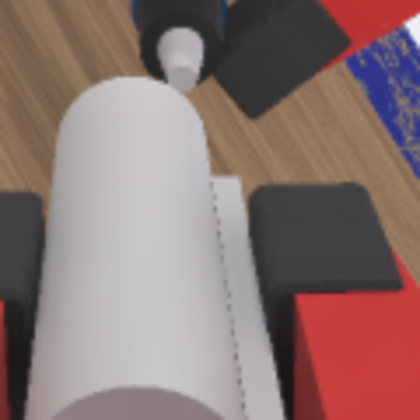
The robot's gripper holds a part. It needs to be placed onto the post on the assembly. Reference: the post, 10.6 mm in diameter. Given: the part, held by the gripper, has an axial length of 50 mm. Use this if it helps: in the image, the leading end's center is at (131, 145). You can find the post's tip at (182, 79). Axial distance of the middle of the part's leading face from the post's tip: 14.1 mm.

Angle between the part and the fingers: 0.0°
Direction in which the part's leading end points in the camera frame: [-0.02, -0.23, 0.97]
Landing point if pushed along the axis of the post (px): (134, 88)
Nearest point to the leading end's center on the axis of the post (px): (184, 134)

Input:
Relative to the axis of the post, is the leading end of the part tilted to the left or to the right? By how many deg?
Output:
Left, 1.5°

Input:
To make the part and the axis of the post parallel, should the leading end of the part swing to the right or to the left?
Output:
Right

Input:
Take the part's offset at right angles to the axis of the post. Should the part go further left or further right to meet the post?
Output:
right

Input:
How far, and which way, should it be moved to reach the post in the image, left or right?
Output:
5.2 mm right

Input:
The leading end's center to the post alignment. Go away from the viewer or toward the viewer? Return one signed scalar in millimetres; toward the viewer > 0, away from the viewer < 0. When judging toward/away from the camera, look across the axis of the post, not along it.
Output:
1.1
